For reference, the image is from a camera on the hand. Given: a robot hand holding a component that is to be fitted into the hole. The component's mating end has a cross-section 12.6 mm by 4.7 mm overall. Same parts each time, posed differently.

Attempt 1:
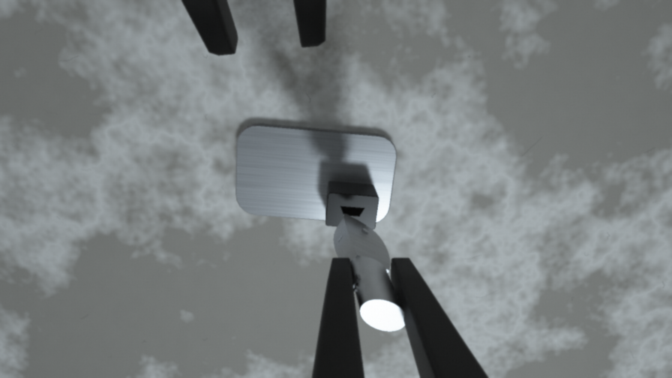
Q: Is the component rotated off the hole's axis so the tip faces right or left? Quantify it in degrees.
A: 4° left
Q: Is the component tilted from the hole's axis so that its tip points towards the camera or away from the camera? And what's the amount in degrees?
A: 3° towards
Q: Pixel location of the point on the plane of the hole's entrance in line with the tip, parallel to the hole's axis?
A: (349, 210)

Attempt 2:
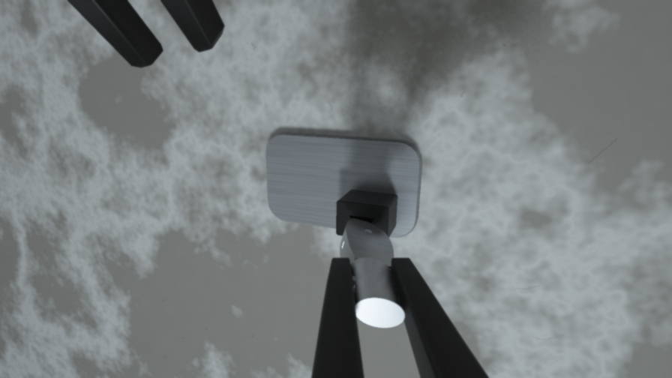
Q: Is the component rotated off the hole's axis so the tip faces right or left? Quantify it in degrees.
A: 21° left
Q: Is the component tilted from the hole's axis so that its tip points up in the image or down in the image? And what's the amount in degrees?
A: 1° up
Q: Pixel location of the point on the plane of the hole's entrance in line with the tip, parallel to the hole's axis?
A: (360, 221)

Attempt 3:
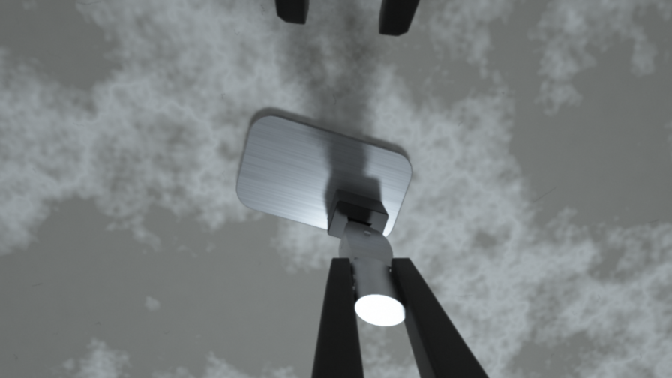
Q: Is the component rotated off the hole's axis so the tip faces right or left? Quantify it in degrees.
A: 0°
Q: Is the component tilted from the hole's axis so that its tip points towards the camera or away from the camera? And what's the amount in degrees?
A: 0°
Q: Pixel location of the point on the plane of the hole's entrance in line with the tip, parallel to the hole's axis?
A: (358, 225)

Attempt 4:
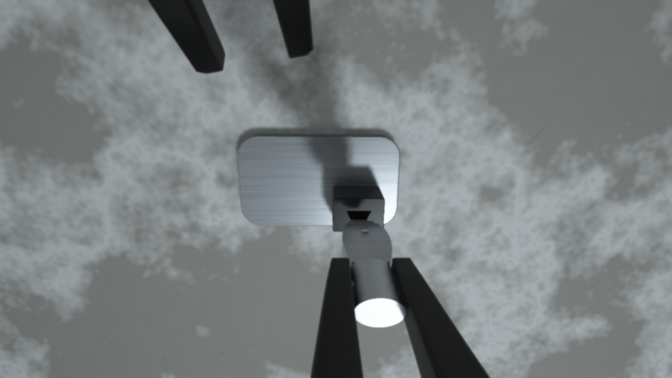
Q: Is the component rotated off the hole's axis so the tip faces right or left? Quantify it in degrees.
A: 0°
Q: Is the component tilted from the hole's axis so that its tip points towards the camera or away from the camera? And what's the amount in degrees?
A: 0°
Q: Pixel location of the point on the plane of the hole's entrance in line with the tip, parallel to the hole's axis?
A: (358, 215)

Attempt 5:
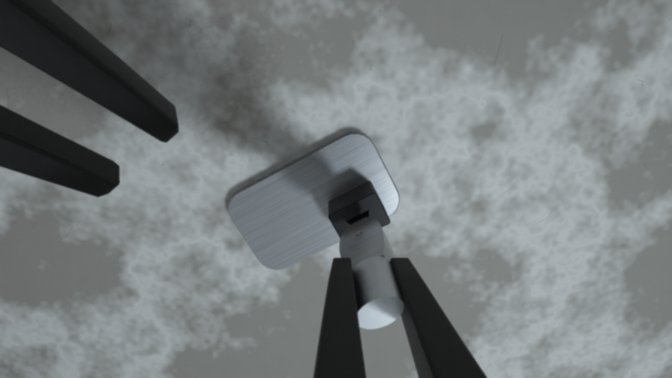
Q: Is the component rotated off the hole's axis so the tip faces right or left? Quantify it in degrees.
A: 0°
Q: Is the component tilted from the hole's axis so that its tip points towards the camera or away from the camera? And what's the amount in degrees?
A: 0°
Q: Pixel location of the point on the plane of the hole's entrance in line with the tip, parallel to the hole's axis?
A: (359, 219)

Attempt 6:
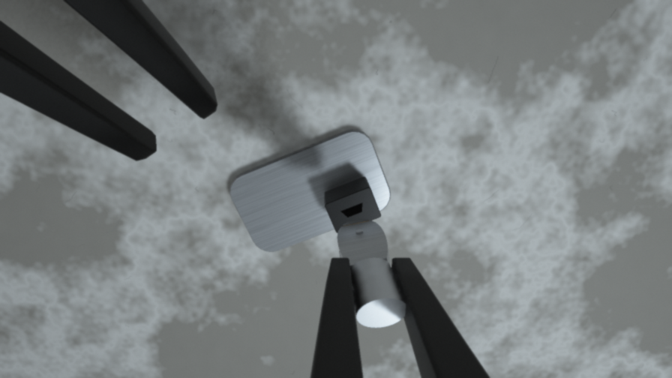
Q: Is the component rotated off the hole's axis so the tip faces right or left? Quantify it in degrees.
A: 1° left
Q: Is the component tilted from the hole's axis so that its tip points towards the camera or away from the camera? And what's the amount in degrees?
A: 0°
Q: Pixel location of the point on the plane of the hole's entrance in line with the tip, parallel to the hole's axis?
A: (352, 208)

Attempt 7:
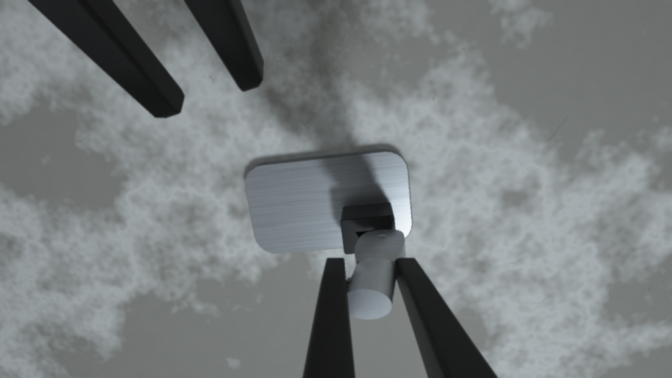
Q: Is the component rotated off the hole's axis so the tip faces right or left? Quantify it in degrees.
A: 8° right
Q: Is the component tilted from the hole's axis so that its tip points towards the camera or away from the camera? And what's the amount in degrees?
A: 5° away
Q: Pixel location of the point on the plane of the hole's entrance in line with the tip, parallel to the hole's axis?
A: (387, 231)

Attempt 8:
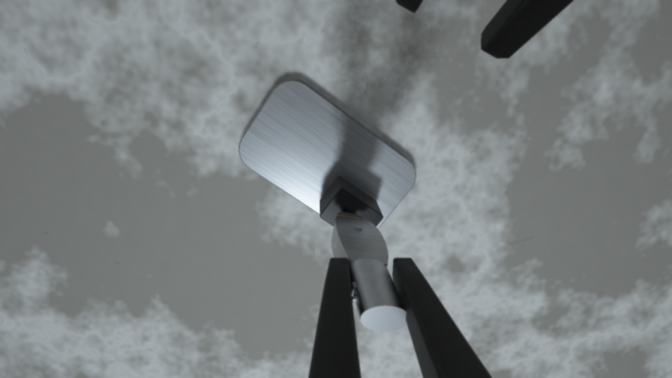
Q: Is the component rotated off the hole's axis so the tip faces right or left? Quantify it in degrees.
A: 4° left
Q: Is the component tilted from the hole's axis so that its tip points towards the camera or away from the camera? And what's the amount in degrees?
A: 5° towards
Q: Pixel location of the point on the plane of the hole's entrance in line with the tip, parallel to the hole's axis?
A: (346, 213)
